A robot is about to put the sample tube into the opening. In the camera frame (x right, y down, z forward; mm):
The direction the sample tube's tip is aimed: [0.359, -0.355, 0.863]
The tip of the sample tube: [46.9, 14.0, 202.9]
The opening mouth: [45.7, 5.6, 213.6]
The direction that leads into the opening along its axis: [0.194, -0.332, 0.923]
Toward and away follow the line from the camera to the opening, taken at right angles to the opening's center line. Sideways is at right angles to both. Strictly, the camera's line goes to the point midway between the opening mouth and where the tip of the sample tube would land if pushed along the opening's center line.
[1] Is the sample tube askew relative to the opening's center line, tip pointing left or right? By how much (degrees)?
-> Right, 10°
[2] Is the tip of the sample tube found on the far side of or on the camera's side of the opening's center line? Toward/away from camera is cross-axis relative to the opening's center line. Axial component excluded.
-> Far side
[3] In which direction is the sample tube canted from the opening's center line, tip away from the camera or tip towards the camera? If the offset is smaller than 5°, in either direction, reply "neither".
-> neither
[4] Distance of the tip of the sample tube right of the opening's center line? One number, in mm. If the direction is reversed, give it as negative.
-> +3.2
